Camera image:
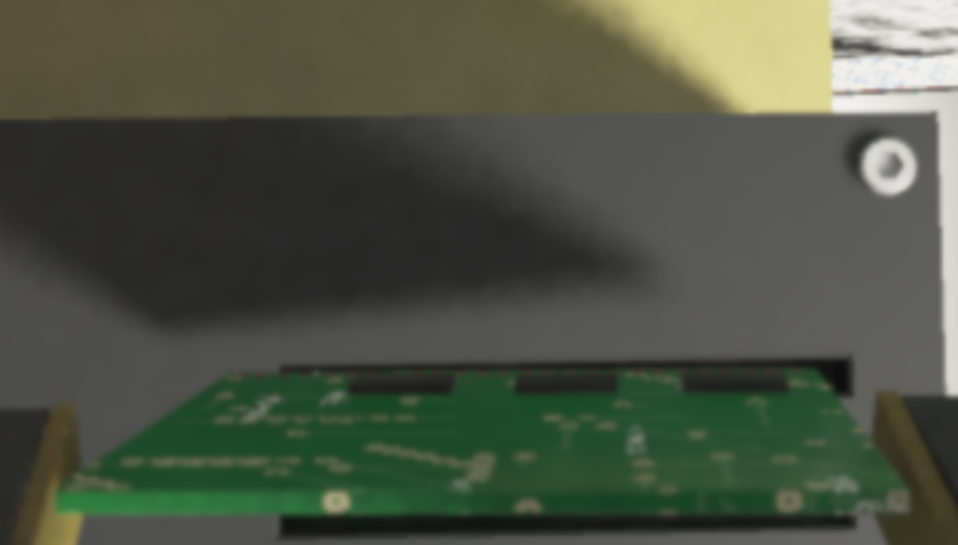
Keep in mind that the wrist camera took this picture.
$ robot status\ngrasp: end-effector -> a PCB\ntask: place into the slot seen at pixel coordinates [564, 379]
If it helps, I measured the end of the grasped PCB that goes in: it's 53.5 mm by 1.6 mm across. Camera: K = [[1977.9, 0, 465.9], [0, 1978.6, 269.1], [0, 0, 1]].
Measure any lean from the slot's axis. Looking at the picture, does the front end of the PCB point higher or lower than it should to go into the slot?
higher
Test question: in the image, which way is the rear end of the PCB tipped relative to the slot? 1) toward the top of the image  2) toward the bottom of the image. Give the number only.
2
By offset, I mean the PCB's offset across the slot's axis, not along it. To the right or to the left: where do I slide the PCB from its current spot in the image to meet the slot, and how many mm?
To the right, 5.1 mm
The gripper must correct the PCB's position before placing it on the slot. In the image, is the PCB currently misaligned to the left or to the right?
To the left
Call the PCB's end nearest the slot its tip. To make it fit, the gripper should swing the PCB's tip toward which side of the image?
Left
